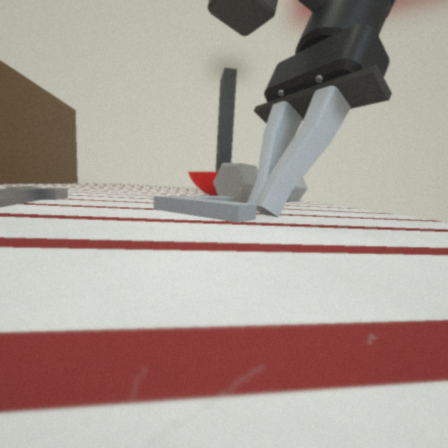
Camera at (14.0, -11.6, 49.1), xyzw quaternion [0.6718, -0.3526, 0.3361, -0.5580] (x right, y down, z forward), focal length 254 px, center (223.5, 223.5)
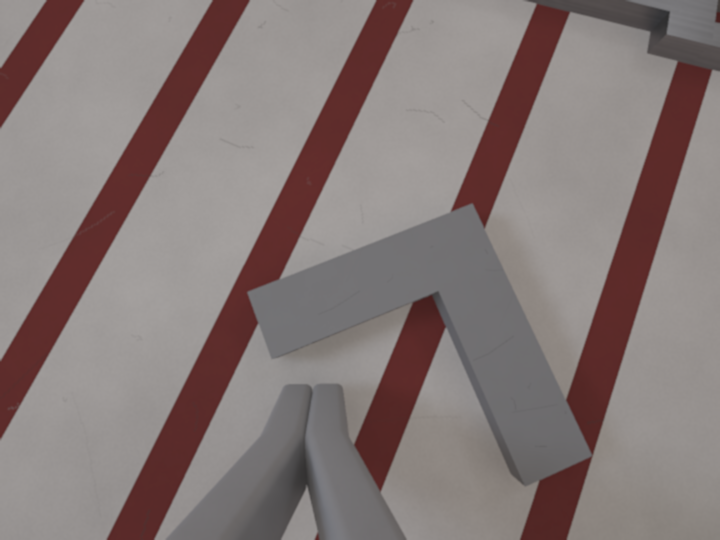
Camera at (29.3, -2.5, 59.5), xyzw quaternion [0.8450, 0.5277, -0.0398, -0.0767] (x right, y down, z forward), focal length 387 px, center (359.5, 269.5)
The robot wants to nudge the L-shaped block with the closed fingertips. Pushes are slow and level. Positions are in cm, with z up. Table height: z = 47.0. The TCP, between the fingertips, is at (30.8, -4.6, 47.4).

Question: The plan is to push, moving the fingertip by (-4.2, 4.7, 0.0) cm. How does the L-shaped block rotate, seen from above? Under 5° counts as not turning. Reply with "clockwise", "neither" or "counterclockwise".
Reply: clockwise
